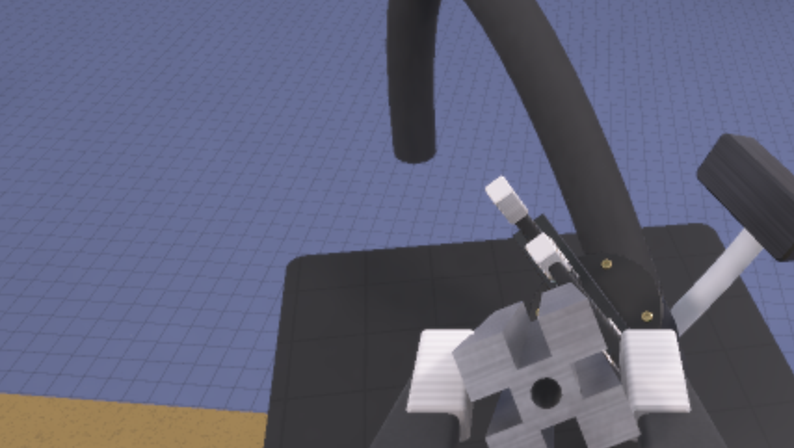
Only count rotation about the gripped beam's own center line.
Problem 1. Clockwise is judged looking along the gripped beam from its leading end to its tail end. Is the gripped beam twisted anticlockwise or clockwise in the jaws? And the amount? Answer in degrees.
clockwise, 21.3°
